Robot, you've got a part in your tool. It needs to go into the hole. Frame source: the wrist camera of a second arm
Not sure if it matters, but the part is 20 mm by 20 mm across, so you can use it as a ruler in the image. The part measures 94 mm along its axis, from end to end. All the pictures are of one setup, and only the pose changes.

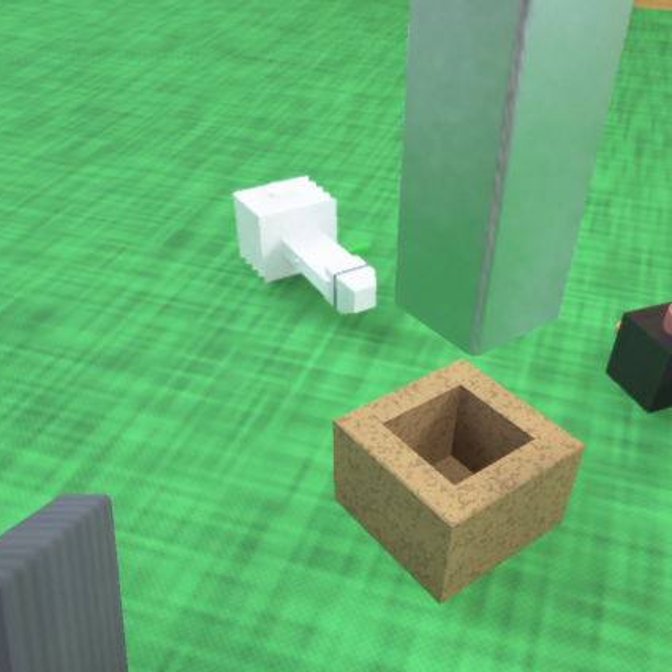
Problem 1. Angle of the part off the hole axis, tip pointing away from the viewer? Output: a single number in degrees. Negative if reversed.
0.0
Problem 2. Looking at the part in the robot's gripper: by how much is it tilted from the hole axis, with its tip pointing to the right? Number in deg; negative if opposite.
0.0

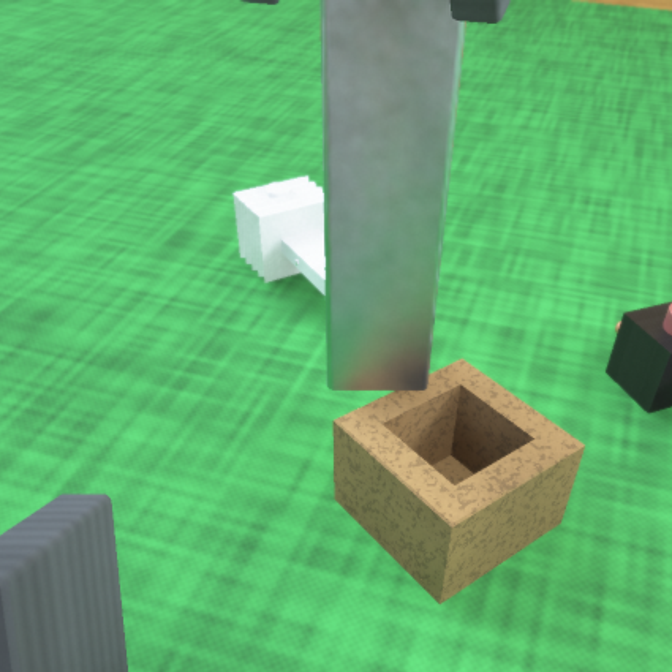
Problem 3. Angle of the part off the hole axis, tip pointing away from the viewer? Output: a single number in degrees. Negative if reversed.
0.3
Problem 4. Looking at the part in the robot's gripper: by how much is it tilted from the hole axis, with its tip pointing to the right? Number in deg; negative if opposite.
-0.3

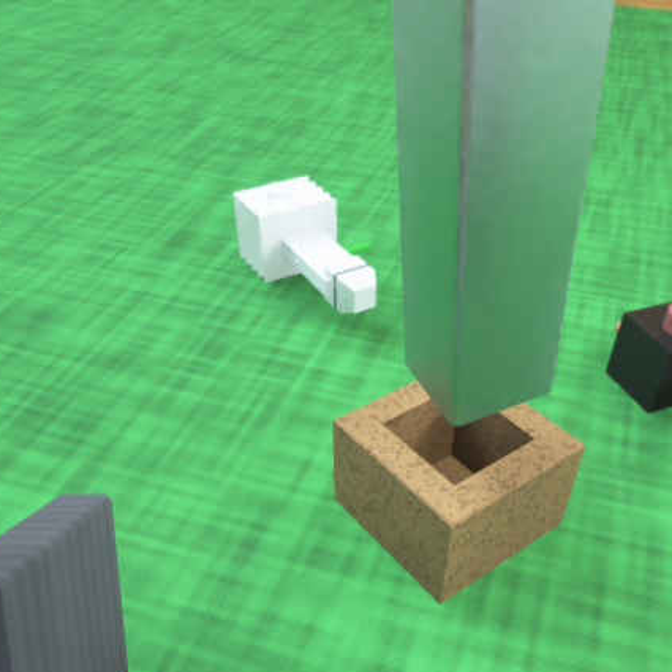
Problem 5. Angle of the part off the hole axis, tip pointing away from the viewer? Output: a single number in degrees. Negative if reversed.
4.8
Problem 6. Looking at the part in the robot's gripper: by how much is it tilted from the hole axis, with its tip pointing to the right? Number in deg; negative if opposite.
4.1

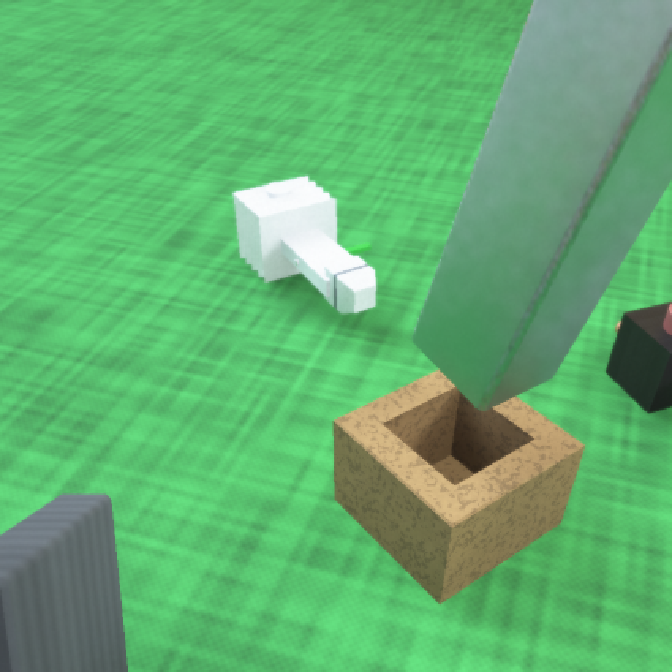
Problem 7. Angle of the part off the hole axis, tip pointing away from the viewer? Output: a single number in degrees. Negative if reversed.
5.4
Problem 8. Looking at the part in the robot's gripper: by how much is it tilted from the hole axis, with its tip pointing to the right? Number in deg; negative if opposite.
-12.7
